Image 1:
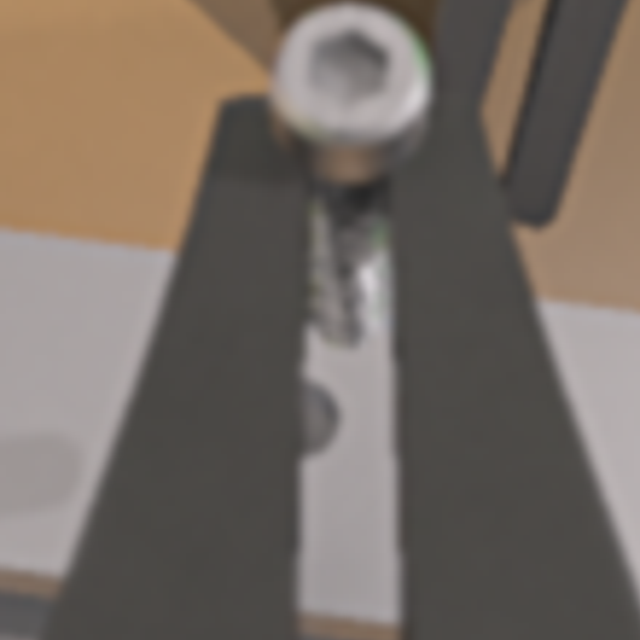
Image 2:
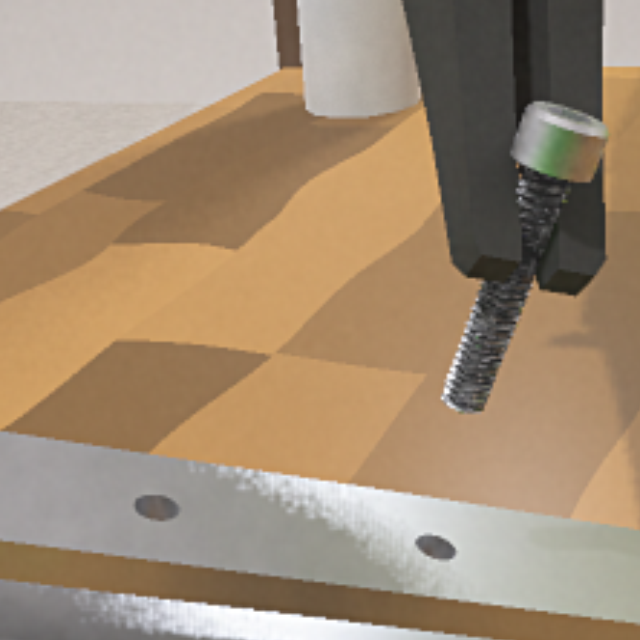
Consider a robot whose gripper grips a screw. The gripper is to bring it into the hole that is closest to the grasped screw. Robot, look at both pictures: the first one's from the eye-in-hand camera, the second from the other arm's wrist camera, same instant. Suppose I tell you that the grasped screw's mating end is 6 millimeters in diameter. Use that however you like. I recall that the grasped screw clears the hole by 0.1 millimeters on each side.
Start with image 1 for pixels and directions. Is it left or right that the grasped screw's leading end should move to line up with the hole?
Left
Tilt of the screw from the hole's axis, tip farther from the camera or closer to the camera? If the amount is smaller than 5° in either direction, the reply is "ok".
ok
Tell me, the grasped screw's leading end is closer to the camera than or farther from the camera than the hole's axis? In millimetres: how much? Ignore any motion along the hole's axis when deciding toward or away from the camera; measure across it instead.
Closer, 1 mm
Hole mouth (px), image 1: x=301, y=418
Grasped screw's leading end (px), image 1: x=348, y=311
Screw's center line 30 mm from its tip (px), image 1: x=348, y=95
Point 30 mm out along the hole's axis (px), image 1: x=297, y=256
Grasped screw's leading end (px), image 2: x=461, y=403
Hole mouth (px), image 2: x=436, y=547
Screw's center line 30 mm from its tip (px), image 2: x=557, y=149
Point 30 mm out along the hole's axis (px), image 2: x=509, y=350
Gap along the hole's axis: 22 mm
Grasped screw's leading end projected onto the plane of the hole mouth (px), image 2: x=412, y=543
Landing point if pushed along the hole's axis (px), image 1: x=345, y=425
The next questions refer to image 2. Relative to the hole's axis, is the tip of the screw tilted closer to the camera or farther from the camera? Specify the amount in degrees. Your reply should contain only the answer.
Farther, 1°
